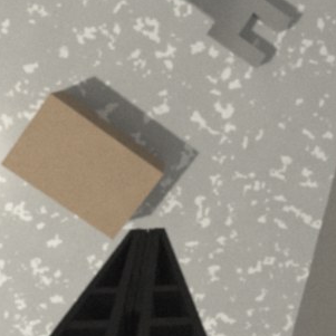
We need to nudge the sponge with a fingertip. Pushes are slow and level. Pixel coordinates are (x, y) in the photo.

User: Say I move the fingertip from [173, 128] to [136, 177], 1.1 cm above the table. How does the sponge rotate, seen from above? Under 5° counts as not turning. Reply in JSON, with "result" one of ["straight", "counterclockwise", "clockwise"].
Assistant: {"result": "clockwise"}
